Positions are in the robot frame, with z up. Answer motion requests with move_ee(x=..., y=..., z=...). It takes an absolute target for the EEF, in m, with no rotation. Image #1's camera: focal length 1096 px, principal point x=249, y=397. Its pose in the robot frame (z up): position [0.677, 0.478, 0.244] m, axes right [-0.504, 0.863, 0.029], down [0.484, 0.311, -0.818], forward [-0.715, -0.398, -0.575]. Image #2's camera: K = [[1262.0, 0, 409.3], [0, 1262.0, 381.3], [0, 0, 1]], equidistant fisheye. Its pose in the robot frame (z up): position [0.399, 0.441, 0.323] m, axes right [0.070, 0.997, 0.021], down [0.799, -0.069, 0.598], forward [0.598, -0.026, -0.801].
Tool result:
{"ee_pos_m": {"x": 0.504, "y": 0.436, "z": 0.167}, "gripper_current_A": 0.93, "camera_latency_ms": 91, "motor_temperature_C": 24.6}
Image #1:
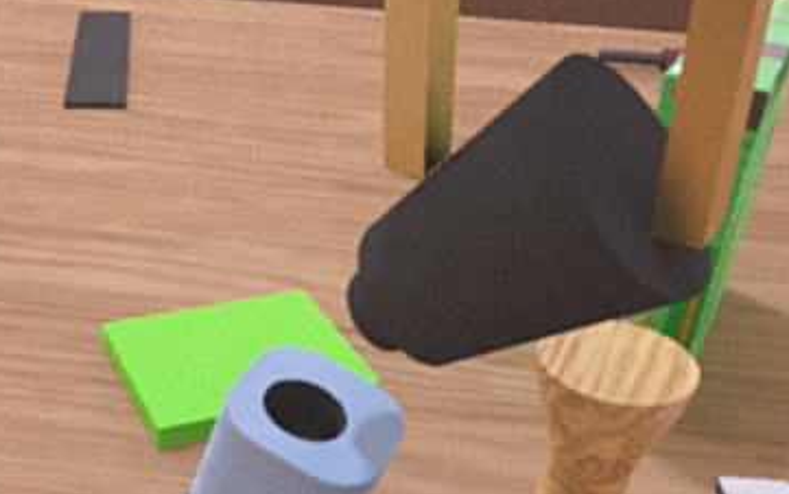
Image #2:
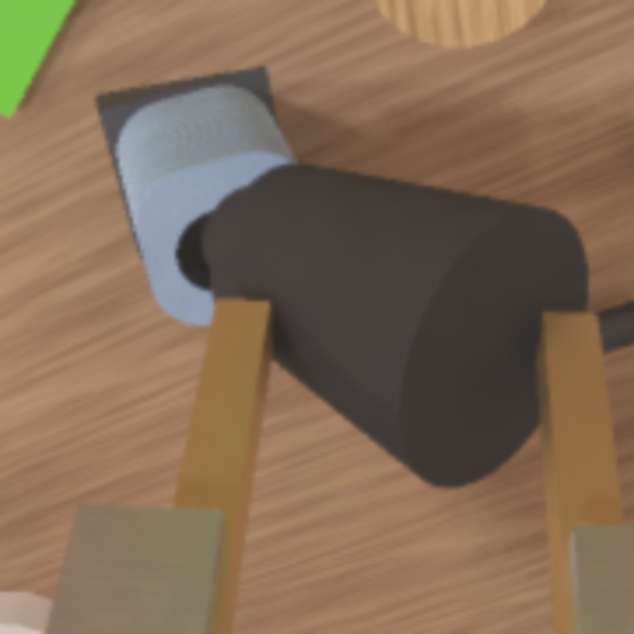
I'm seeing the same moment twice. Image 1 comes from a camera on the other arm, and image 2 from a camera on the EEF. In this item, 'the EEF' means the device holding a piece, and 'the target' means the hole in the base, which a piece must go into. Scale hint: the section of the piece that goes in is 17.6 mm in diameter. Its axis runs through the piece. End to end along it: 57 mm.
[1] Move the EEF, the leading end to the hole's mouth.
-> move_ee(x=0.518, y=0.429, z=0.149)
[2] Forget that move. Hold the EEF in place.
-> move_ee(x=0.504, y=0.436, z=0.167)
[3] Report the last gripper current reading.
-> 0.93 A
